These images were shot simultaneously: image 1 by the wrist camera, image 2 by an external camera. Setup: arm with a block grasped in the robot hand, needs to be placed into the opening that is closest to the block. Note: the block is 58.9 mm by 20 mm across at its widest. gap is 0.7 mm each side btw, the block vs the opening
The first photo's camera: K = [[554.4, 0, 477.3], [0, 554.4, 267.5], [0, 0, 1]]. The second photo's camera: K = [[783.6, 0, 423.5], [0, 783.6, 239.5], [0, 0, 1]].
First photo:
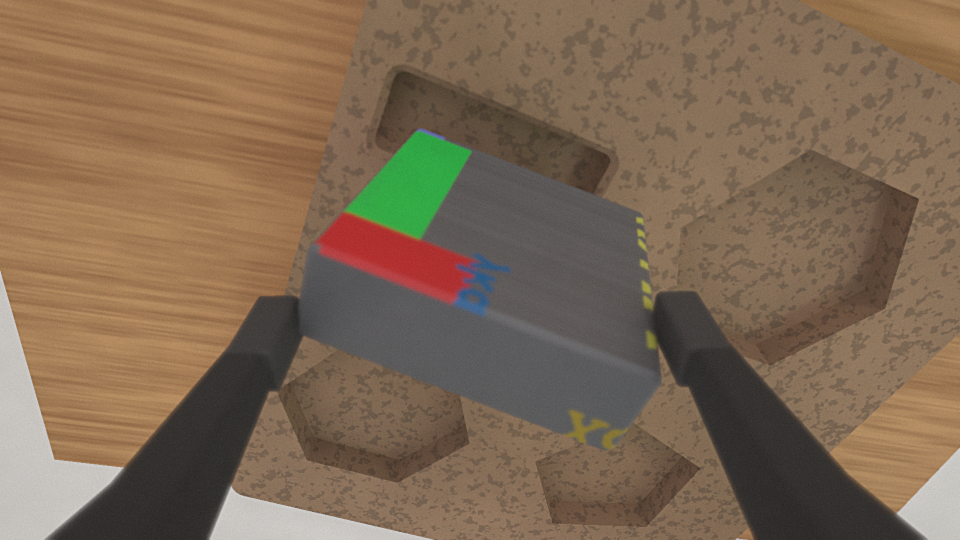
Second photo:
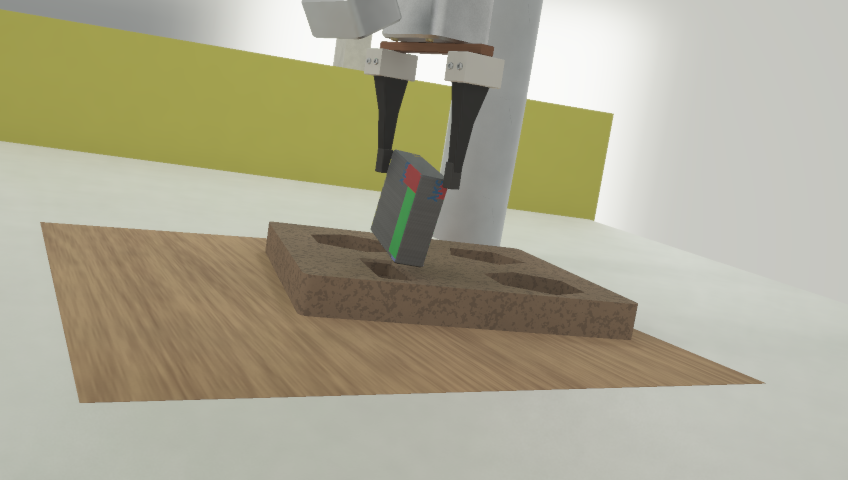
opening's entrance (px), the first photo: [494, 154]
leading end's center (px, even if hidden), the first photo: [517, 203]
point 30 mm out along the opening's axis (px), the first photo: [499, 202]
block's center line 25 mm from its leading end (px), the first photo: [501, 254]
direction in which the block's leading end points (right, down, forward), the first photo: [0.20, -0.52, 0.83]
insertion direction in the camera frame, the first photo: [-0.01, -0.52, 0.85]
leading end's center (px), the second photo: [395, 248]
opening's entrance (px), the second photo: [387, 268]
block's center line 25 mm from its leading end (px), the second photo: [406, 212]
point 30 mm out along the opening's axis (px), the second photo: [393, 222]
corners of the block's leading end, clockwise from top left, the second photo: [370, 230], [395, 234], [421, 267], [395, 263]
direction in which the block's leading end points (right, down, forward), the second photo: [-0.29, 0.92, 0.28]
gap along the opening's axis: 12.6 mm
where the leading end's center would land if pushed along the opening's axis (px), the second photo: [392, 267]
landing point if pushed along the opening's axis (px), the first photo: [513, 184]
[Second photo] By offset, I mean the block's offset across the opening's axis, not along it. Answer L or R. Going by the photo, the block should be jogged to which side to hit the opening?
L
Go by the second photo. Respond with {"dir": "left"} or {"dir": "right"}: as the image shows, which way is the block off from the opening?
{"dir": "right"}
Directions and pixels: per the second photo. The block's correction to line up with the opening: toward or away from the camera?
Toward
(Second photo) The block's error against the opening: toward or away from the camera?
Away
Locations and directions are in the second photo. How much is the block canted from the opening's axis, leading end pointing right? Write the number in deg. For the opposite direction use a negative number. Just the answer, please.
-8
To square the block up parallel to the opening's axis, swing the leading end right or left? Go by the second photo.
right
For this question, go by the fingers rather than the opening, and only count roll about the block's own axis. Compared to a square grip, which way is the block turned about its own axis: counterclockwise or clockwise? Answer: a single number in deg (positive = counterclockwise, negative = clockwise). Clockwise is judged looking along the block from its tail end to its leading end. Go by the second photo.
-18
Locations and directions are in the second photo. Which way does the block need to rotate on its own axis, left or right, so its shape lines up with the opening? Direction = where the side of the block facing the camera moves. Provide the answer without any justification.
left
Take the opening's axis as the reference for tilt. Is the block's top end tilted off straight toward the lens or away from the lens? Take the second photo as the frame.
Toward the lens, 9 degrees.
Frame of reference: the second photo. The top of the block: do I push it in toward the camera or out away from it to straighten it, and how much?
Out away from the camera, 9 degrees
